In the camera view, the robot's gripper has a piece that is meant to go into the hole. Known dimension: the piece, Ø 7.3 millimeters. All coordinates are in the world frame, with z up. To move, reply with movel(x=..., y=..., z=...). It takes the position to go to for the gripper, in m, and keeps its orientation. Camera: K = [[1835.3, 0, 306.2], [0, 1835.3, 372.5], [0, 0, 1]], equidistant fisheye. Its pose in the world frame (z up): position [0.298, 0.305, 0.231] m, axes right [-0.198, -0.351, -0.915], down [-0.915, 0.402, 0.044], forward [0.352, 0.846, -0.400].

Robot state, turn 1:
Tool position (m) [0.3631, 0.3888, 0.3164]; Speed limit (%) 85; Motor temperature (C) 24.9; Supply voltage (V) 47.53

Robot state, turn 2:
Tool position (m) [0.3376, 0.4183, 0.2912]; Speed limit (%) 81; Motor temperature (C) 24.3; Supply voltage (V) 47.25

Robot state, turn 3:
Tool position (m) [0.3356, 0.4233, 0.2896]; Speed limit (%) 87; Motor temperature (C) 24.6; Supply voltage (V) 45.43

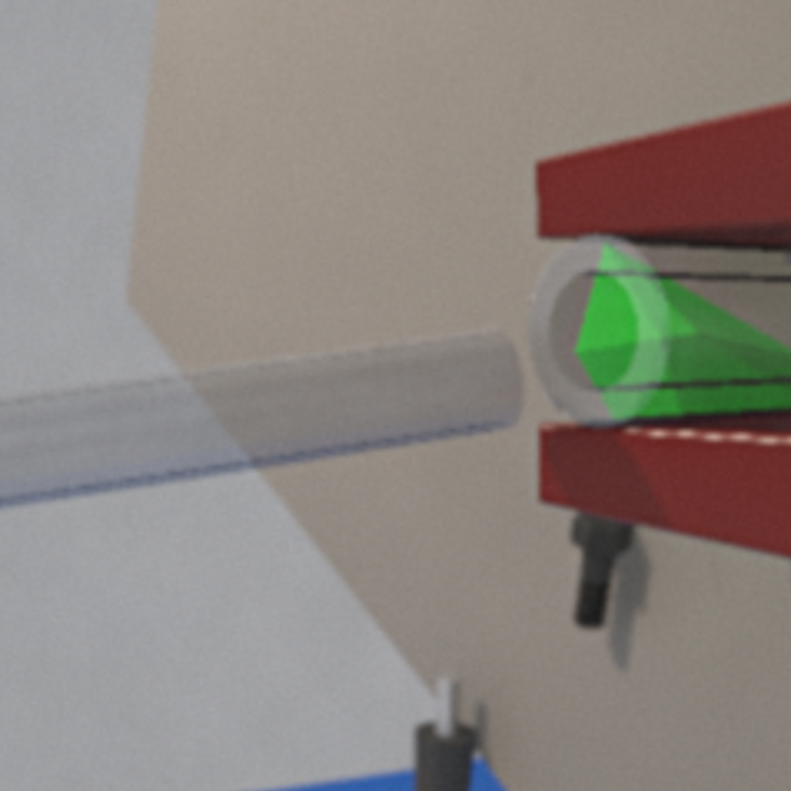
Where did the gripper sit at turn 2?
[0.3376, 0.4183, 0.2912]
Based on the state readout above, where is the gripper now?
[0.3356, 0.4233, 0.2896]
